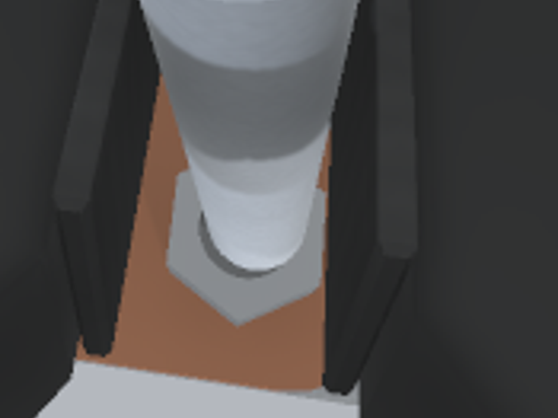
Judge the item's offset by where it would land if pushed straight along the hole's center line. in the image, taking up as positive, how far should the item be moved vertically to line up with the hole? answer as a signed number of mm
+0.6 mm
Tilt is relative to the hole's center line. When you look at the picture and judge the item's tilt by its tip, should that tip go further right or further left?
The tip should go further left.
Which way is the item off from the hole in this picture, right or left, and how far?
Right, 0.7 mm
